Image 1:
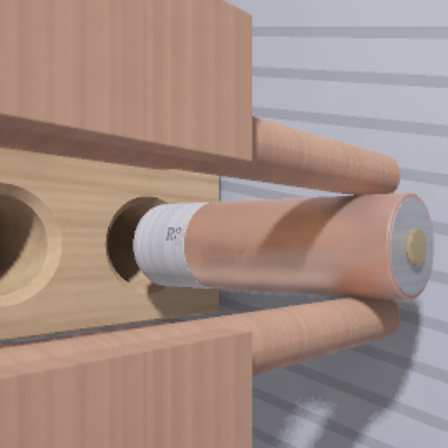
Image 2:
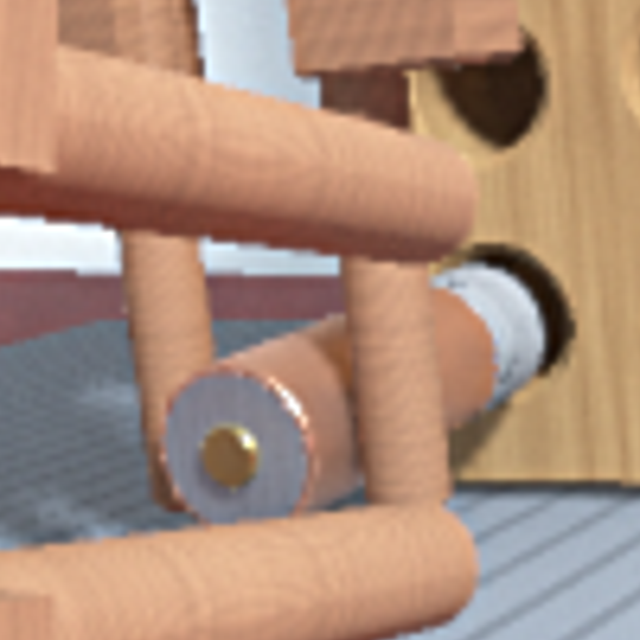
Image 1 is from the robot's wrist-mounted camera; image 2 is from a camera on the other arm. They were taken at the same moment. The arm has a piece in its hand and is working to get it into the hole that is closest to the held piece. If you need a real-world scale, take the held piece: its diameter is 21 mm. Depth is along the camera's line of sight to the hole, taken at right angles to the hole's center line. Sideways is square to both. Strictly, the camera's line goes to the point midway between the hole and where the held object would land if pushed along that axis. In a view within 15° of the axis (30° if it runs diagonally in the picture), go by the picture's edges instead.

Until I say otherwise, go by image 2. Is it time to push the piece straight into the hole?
Yes. It's lined up and straight, so slide it straight in.

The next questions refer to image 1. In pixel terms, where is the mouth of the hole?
(149,245)

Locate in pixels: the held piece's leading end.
(167,245)

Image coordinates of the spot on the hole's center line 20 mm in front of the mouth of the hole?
(204,244)

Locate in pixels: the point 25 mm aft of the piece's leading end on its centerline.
(240,245)

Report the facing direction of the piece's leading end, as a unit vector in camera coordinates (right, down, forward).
[-0.86, -0.01, 0.51]

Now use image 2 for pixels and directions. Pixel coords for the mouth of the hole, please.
(496,324)

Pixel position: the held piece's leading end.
(479,334)

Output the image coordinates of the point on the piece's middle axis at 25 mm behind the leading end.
(406,369)

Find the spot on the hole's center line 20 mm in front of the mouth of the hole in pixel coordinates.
(442,351)

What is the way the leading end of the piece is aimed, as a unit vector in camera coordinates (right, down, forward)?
[0.45, -0.22, 0.87]

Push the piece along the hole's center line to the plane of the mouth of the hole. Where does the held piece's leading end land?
(496,325)

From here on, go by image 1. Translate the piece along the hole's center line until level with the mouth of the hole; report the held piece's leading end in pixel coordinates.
(150,245)

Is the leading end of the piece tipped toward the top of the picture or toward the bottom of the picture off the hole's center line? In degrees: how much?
0°

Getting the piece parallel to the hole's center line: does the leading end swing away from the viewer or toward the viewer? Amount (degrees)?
0°
